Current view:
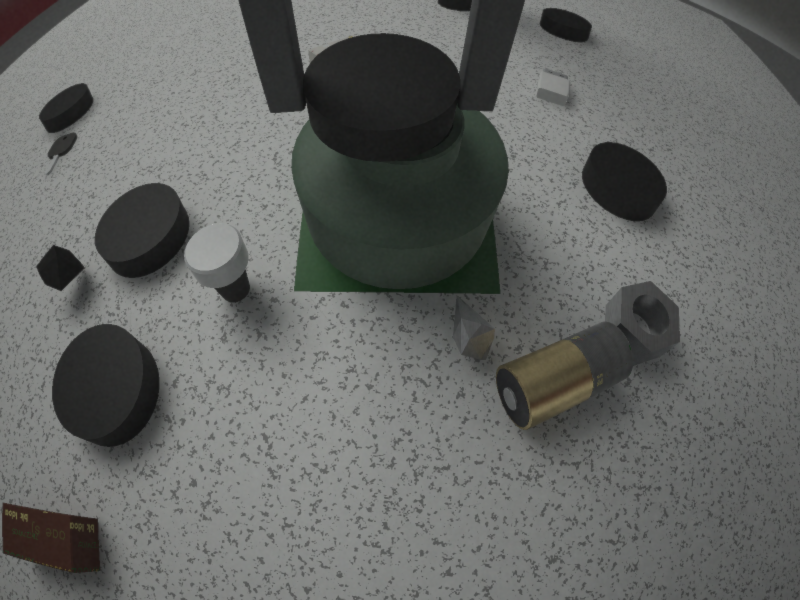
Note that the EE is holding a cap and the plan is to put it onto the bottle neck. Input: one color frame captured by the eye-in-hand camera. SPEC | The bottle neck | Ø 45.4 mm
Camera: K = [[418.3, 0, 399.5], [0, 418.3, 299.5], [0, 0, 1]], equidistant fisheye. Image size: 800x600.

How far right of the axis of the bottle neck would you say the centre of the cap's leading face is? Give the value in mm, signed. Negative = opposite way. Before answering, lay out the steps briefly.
Leading end at [381, 107], bottle neck at [402, 115]
Gap along the axis ≈ 4.3 mm
Pushed straight on, it lands at [381, 115]
Its miss has a component of 21.2 px left
Scale that way ≈ 2.77 px/mm
Offset = 21.2 / 2.77 = 7.7 mm
=> -7.7
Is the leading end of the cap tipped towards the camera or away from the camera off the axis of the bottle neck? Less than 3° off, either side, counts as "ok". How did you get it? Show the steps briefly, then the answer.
Leading end at [381, 107]
10 mm back along its center line: [381, 86]
If it were straight, that would be at [381, 86]
The difference has a component of 0.0 px towards the camera
At about 1.88 px/mm, that's 0.0 / 1.88 = 0.0 mm
Its back end leans asin(0.0 / 10) = 0° that way
=> ok
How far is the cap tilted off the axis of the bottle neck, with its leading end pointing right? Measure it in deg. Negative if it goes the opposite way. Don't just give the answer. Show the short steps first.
Leading end at [381, 107]
10 mm back along its center line: [381, 86]
If it were straight, that would be at [381, 86]
The difference has a component of 0.0 px left
At about 2.99 px/mm, that's 0.0 / 2.99 = 0.0 mm
Its back end leans asin(0.0 / 10) = 0° that way
=> 0
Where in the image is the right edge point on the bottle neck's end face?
[462, 118]
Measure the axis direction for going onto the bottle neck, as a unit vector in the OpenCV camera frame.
[-0.03, 0.34, 0.94]
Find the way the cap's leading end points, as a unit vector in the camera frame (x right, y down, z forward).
[-0.03, 0.34, 0.94]
